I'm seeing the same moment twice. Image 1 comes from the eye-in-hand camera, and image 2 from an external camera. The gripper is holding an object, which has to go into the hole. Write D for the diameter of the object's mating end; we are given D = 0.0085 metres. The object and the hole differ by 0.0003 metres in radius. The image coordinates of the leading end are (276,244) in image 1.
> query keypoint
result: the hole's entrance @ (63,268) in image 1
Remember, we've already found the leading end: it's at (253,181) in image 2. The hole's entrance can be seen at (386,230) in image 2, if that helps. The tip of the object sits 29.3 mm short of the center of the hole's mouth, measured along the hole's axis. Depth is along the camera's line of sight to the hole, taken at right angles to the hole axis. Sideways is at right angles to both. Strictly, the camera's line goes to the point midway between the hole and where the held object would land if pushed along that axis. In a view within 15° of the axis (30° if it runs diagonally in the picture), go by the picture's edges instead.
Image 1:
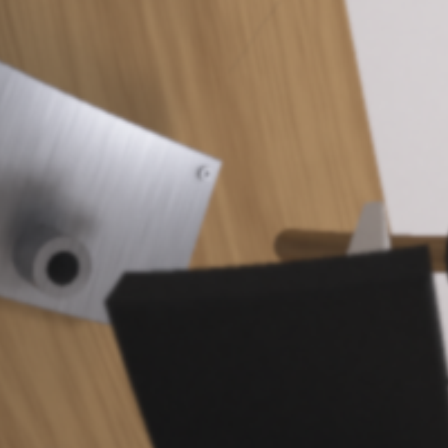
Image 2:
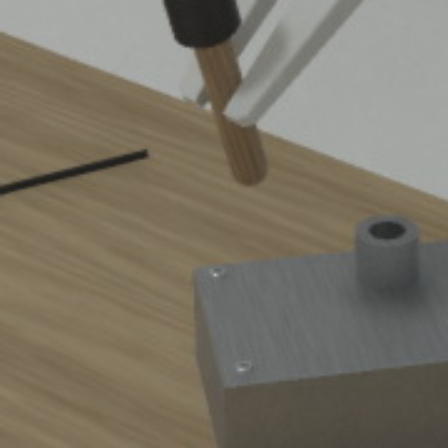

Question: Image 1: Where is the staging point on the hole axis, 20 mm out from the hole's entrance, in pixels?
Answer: (105,293)

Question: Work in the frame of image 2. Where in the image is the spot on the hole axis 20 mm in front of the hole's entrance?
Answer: (386,157)

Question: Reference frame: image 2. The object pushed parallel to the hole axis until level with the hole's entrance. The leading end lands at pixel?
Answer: (256,293)

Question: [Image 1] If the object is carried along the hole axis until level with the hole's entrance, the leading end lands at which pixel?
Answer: (202,220)

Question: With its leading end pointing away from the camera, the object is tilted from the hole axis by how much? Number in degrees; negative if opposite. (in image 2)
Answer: 13

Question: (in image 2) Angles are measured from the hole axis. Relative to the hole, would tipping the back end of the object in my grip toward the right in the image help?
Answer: Yes

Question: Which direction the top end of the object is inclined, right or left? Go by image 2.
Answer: It is inclined to the left.

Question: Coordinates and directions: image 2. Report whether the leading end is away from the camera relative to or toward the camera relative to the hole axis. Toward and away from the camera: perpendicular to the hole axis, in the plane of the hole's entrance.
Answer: toward
